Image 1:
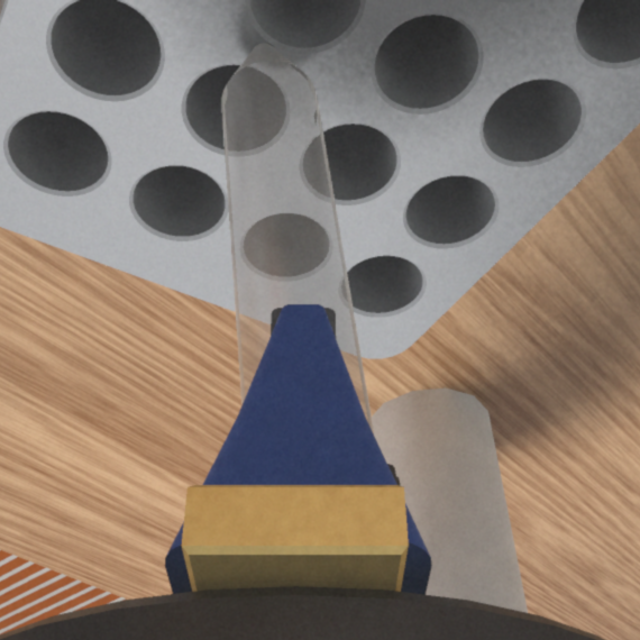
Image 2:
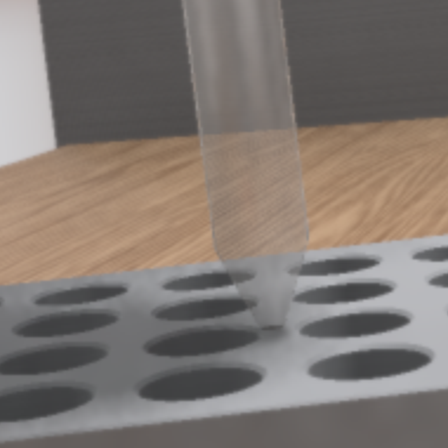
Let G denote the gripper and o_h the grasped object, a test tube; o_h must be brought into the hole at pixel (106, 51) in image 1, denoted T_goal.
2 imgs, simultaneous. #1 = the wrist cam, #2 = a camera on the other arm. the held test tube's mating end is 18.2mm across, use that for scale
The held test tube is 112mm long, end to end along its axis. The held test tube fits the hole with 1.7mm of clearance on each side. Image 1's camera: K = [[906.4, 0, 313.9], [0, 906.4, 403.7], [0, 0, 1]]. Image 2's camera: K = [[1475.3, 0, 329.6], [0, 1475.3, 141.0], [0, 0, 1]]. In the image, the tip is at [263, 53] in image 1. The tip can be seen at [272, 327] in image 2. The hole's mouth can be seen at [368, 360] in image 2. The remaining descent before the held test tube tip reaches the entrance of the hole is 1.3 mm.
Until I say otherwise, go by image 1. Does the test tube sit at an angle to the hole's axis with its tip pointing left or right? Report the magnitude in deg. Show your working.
Tip at [263, 53]
50 mm back along its center line: [284, 226]
If it were straight, that would be at [267, 223]
The difference has a component of 16.8 px right
At about 5.95 px/mm, that's 16.8 / 5.95 = 2.8 mm
Its back end leans asin(2.8 / 50) = 3° that way, so its tip points left
Answer: 3 deg left
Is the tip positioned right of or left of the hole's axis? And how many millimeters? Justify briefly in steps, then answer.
Tip at [263, 53], hole at [106, 51]
Gap along the axis ≈ 1.3 mm
Pushed straight in, it lands at [263, 49]
Its miss has a component of 157.3 px right
Scale that way ≈ 5.08 px/mm
Offset = 157.3 / 5.08 = 31.0 mm
Answer: 31.0 mm right
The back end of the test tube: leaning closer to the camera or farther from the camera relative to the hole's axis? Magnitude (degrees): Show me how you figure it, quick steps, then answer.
If it were straight, the test tube would be seen about 32° from end-on
It's seen about 33° from end-on
Its back end leans 33 - 32 = 1° farther from the camera, so its tip points closer to the camera
Answer: 1 deg farther
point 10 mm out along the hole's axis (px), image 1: [101, 80]
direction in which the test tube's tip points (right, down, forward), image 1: [-0.10, -0.81, 0.58]
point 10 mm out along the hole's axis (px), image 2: [362, 304]
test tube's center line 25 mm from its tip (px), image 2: [256, 197]
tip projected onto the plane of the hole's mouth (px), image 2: [273, 334]
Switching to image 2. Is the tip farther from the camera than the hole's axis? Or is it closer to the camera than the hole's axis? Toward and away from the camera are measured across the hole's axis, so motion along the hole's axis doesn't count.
farther
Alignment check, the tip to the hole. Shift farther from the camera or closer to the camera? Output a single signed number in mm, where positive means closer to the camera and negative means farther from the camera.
+26.6
